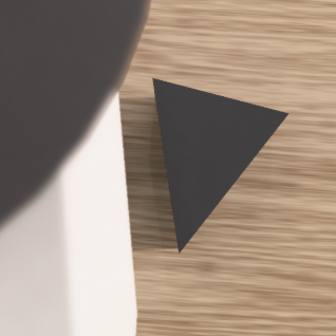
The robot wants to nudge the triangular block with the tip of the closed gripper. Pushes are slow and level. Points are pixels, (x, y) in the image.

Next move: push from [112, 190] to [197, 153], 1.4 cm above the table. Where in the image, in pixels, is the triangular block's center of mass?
[204, 152]

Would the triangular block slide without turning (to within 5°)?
Yes
